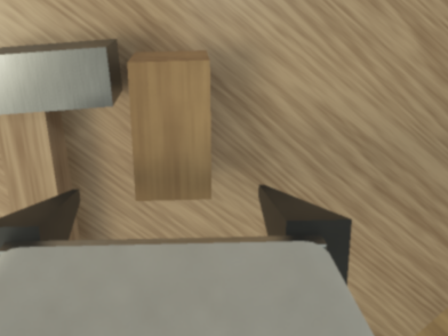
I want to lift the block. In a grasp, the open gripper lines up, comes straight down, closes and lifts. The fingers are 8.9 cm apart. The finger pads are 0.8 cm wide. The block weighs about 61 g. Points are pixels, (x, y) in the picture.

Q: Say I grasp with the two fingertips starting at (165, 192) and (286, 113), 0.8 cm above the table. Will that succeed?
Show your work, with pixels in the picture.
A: Way in: clear.
The fingers overlap it by 2.2 cm from their tips.
They meet a corner or a slope.
That's too steep for friction to hold.
Answer: No.
